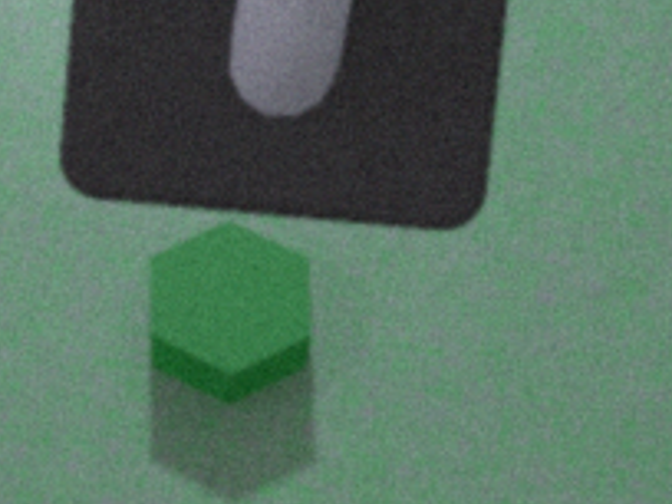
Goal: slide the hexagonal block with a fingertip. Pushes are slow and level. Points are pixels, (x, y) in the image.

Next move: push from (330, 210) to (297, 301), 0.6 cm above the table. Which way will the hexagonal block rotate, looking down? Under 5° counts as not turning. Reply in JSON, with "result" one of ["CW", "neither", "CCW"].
{"result": "CW"}
